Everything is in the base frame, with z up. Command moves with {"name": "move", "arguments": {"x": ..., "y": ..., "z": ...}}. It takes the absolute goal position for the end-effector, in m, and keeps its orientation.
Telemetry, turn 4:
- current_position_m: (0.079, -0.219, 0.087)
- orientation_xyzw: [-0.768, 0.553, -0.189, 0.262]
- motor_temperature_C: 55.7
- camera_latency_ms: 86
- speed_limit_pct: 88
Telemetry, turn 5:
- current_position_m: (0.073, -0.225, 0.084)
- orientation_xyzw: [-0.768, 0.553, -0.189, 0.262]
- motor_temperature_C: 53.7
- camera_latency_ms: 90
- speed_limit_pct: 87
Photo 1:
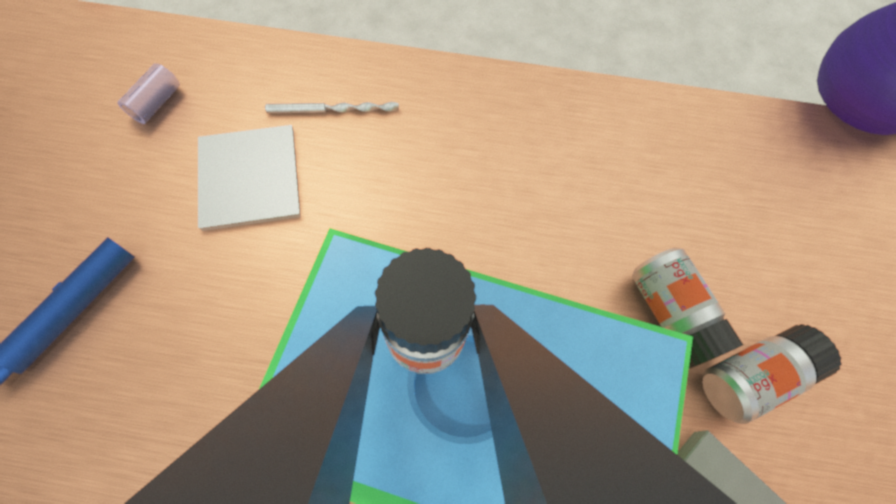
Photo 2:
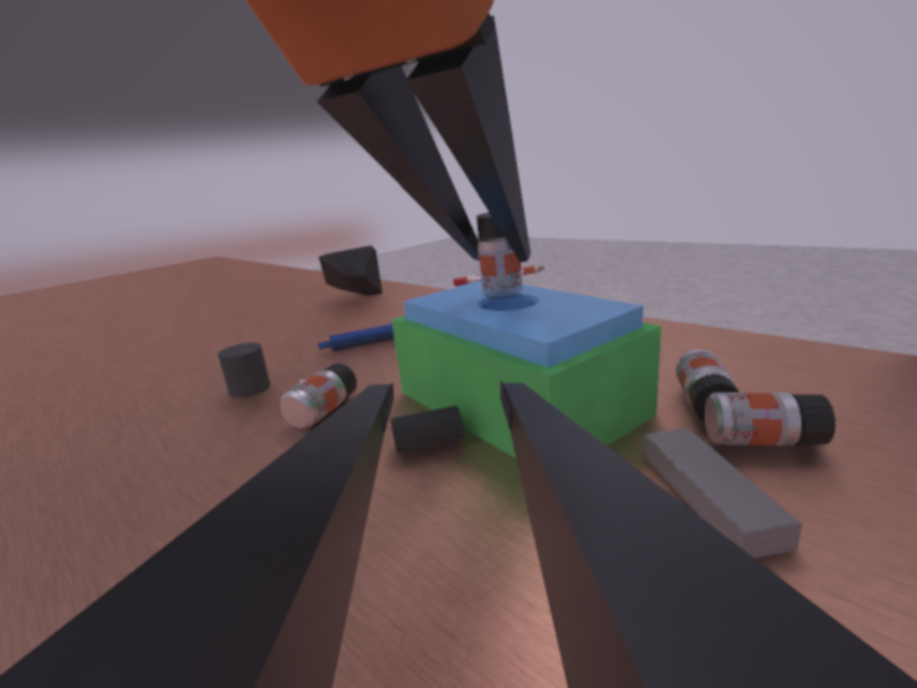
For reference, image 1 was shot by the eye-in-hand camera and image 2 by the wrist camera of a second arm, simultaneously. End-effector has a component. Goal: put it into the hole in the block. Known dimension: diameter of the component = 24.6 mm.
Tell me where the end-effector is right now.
(0.073, -0.225, 0.084)

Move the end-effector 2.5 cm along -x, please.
{"name": "move", "arguments": {"x": 0.048, "y": -0.225, "z": 0.084}}

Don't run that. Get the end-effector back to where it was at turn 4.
{"name": "move", "arguments": {"x": 0.079, "y": -0.219, "z": 0.087}}
